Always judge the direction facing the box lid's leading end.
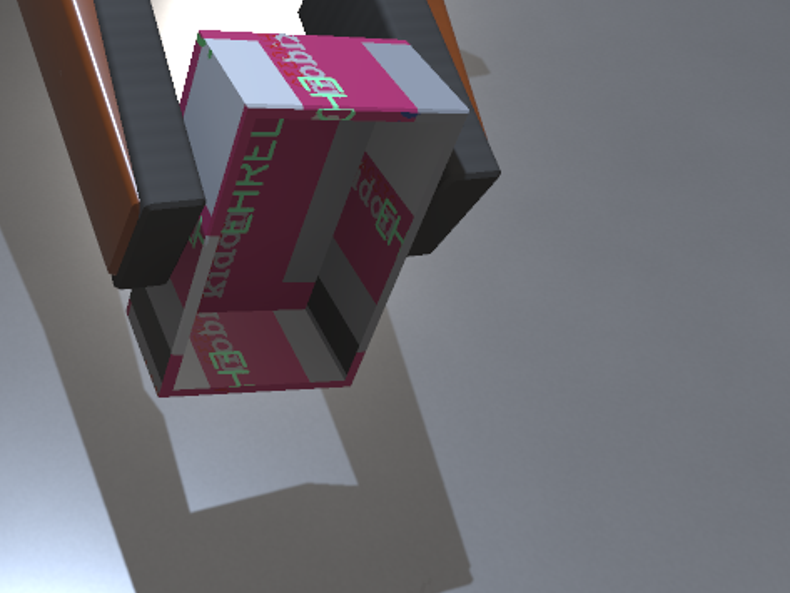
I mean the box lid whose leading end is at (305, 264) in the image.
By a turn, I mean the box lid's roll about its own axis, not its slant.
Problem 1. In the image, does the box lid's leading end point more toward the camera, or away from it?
Toward
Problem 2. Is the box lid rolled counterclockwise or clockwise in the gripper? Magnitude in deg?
Clockwise, 6°
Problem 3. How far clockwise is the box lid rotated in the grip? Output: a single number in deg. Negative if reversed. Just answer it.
6
